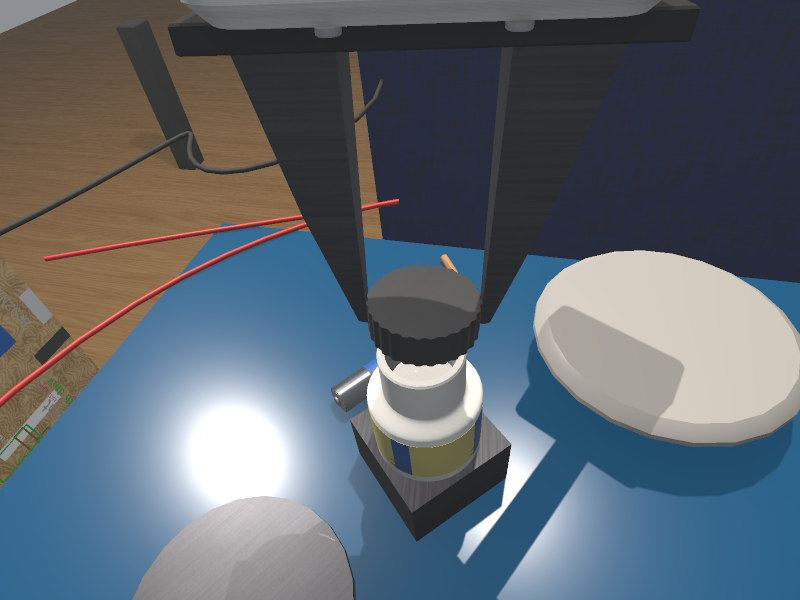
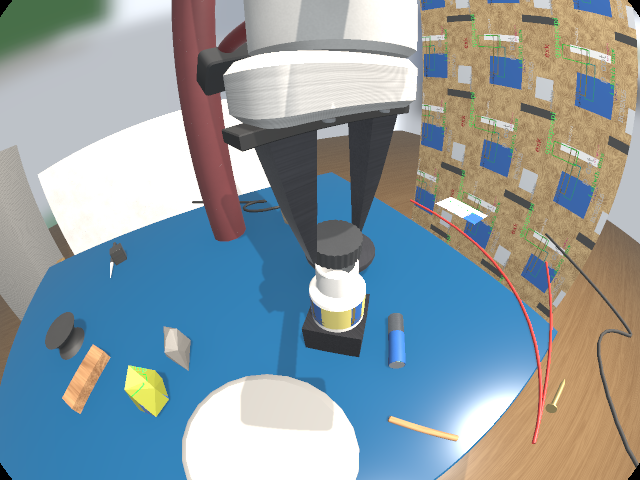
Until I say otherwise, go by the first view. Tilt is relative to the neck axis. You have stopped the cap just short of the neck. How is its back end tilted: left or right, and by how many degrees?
Right, 3.0°
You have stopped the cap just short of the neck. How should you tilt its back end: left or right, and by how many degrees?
Left, 3.0°
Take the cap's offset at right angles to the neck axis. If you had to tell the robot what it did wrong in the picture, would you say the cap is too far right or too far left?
I'd say it's too far right.
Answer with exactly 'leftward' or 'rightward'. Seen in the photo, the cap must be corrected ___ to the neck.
leftward
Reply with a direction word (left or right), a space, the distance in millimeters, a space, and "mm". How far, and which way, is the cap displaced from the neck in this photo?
right 1.5 mm
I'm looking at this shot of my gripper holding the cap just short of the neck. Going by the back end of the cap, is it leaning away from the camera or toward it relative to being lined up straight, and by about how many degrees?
Away from the camera, 4.8°
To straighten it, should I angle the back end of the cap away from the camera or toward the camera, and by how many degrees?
Toward the camera, 4.8 degrees
